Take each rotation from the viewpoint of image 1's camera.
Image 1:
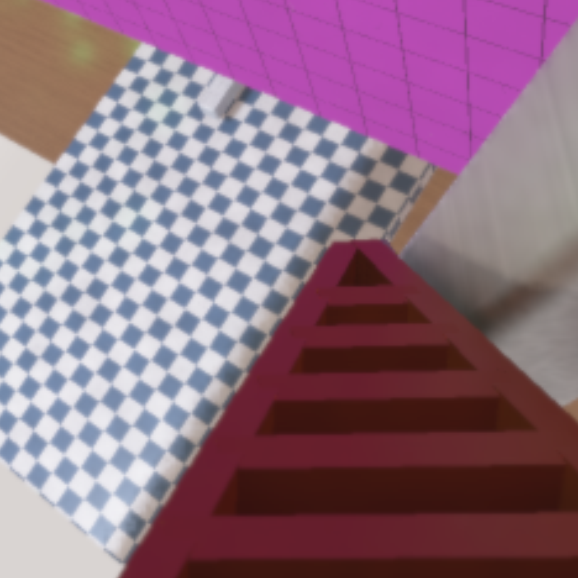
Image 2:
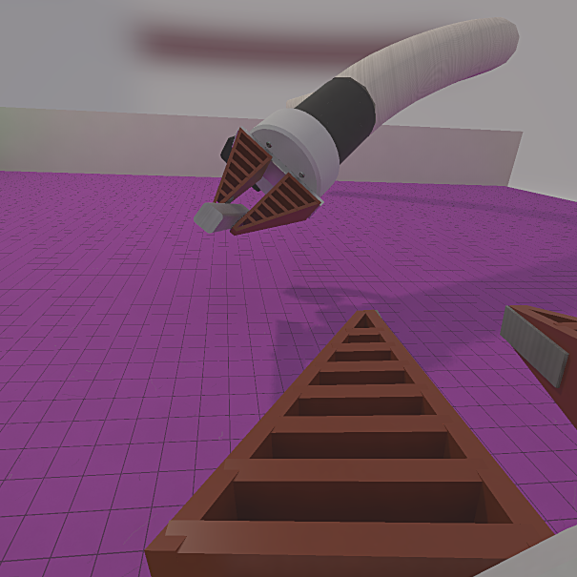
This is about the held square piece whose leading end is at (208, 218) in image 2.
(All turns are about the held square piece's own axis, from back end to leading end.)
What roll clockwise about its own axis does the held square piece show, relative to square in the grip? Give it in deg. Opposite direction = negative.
4
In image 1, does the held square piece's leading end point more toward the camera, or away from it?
away
